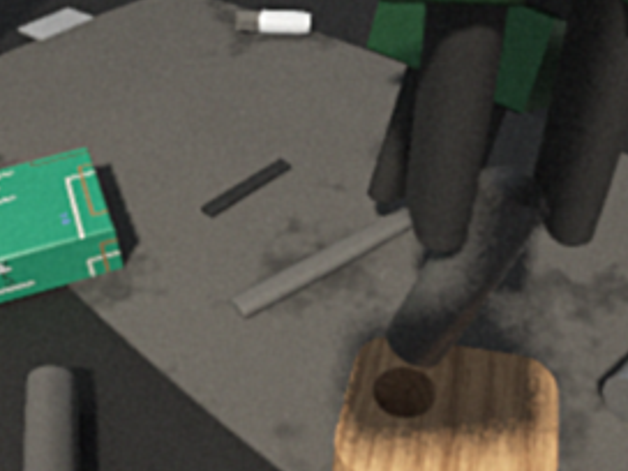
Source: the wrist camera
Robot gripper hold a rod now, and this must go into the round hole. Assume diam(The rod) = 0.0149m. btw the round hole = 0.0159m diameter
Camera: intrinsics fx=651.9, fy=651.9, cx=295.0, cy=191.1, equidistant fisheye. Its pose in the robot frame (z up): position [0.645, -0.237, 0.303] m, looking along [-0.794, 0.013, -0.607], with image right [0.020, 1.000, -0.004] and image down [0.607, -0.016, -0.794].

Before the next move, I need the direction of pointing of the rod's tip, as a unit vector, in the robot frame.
[-0.02, -0.30, -0.95]
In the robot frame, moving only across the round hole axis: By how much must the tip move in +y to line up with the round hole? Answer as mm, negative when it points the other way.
0.2
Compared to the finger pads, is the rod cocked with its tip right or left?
left
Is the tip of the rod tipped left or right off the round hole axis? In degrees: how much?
left, 17°
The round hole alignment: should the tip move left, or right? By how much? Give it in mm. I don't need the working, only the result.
right, 0.3 mm
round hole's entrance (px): (404, 391)
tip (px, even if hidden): (412, 345)
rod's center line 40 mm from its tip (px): (498, 217)
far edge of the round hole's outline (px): (409, 367)
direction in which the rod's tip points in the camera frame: [-0.30, 0.75, 0.59]
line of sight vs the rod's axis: 47°
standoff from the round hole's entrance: 18.2 mm
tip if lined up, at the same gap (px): (413, 346)
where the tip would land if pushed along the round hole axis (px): (403, 391)
